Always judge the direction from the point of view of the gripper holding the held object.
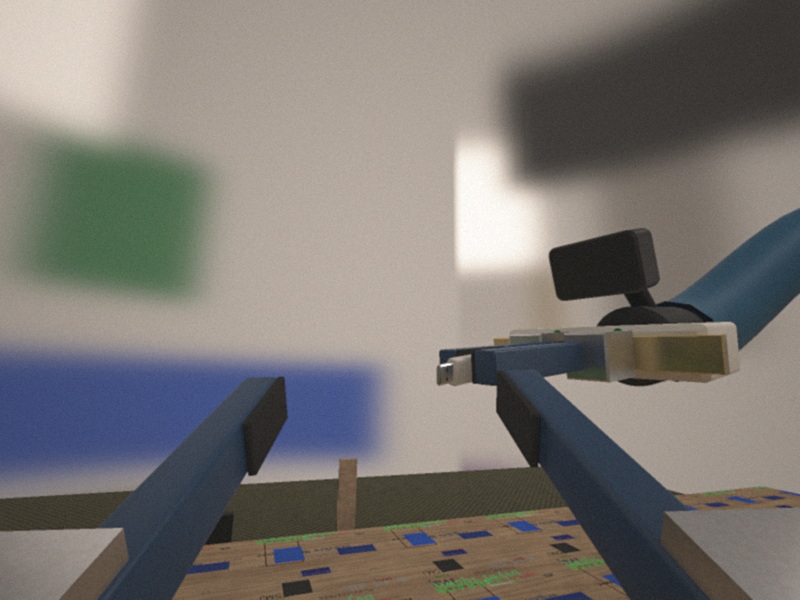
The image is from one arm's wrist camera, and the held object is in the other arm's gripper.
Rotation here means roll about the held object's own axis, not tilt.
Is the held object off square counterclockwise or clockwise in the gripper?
counterclockwise
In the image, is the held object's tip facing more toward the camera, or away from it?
toward
